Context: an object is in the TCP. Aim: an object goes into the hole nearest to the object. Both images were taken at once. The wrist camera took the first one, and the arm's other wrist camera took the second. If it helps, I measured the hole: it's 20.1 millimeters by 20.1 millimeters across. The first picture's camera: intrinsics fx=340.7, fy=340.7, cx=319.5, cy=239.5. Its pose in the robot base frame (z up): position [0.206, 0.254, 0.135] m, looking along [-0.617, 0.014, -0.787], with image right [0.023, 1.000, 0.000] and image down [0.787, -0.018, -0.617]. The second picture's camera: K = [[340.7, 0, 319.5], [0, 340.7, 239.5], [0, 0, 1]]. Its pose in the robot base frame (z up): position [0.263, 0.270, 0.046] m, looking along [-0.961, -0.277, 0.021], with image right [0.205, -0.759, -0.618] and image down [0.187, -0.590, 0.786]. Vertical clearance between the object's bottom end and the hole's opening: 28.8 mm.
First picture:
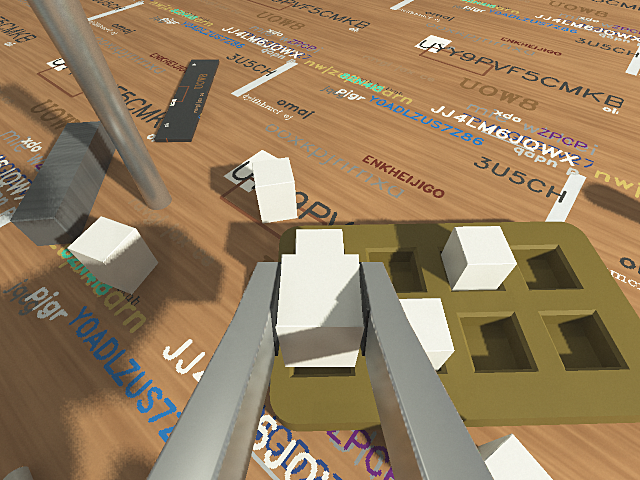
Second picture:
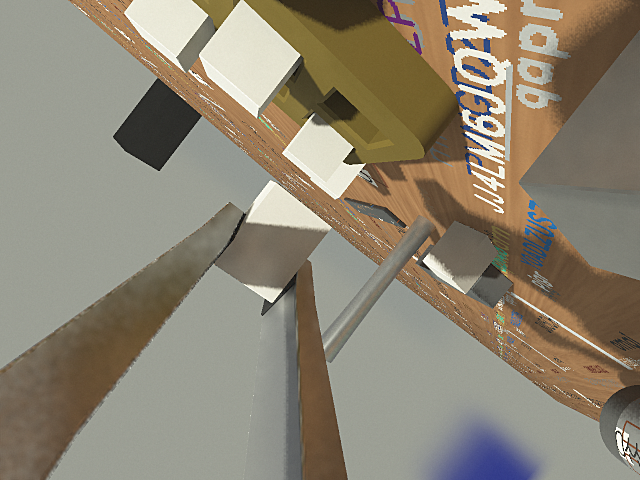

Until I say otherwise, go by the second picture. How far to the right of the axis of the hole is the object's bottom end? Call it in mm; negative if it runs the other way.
+2.0
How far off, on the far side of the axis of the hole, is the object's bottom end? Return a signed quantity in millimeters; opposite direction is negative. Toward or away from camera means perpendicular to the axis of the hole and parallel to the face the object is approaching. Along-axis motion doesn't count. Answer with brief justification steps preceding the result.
The second picture: leading end at [299, 201], hole at [352, 122]
The first picture: leading end at [320, 333], hole at [321, 344]
Let g be the gap along the axis, d the offset away from the second picture's camera, and s the offset to the right in the second picture
s ≈ 2.0 mm
In the second picture it looks 25.3 mm out along the axis: 0.96 g + 0.29 d = 25.3
In the first picture it looks 2.8 mm out along the axis: 0.36 g + 0.92 d - 0.18 s = 2.8
Solving: g = 28.7 mm, d = -7.8 mm
Answer: -7.8
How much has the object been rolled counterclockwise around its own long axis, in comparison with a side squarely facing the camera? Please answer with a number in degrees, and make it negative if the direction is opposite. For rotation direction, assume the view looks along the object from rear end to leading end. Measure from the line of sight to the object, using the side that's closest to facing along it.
-11
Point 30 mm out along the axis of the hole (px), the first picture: [321, 306]
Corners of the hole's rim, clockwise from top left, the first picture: [294, 319], [347, 318], [351, 372], [293, 373]
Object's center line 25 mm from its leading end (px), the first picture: [320, 289]
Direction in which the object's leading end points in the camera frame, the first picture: [0.00, 0.62, 0.79]
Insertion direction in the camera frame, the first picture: [0.00, 0.62, 0.79]
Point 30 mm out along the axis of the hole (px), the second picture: [291, 201]
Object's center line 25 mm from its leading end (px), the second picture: [245, 271]
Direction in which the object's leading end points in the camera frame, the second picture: [0.62, -0.79, -0.02]
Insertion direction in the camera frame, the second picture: [0.62, -0.79, -0.02]
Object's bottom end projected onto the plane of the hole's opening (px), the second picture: [363, 120]
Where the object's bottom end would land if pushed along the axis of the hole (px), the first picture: [320, 366]
